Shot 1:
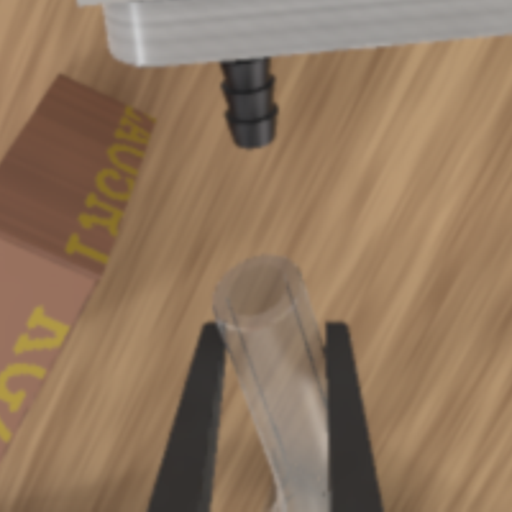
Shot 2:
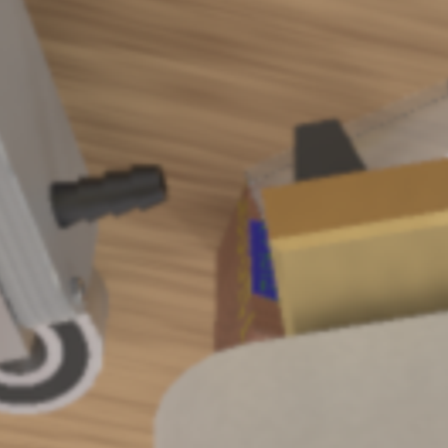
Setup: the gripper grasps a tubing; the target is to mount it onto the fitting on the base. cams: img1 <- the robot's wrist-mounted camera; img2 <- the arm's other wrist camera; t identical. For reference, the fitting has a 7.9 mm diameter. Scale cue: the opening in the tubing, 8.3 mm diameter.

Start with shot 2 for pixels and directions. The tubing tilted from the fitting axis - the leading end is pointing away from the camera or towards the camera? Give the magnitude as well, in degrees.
Towards, 2 deg

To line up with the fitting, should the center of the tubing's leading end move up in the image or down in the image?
Up

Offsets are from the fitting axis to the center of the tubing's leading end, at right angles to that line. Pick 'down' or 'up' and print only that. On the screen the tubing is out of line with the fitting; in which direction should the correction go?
up

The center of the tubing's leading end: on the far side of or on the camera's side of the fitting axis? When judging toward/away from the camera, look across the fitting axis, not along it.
Camera's side

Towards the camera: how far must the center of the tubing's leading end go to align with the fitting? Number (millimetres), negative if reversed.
-9.9

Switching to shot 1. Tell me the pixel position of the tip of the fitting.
(254, 138)

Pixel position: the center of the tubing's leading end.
(256, 289)

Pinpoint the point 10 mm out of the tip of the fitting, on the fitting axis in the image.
(261, 200)

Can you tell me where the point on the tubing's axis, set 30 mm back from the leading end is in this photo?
(309, 441)

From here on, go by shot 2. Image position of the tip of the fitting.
(163, 182)

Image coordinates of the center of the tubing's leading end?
(261, 208)

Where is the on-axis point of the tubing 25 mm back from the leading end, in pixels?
(418, 139)

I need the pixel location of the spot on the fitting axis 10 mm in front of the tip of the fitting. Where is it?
(223, 168)

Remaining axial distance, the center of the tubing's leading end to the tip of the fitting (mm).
15.5 mm

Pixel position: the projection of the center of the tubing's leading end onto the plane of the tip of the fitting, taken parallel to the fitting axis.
(160, 230)

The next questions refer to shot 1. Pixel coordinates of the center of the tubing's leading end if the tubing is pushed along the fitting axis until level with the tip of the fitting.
(244, 185)

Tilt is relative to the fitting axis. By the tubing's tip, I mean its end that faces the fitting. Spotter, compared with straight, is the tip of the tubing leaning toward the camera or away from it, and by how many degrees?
Toward the camera, 7°

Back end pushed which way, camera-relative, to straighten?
Toward the camera.

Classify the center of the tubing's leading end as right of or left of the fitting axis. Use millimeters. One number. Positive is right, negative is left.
-2.2

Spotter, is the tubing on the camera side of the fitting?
Yes
